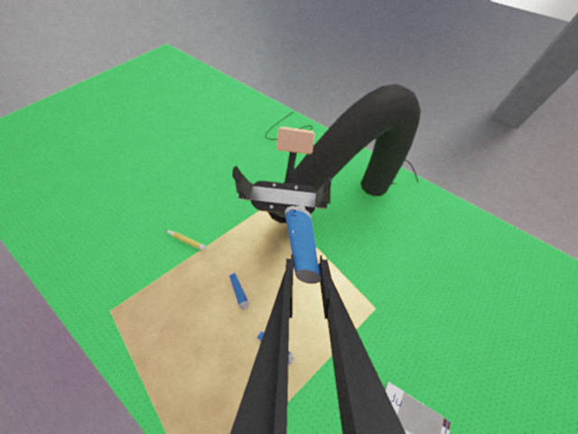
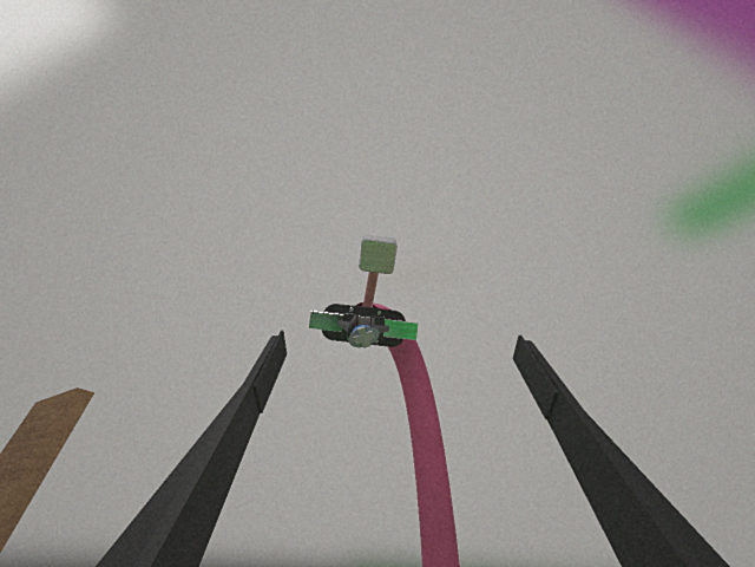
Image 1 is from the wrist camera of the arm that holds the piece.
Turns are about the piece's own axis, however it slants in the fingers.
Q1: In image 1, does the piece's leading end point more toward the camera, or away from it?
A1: Away
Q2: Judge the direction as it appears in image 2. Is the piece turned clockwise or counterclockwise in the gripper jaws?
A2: Counterclockwise
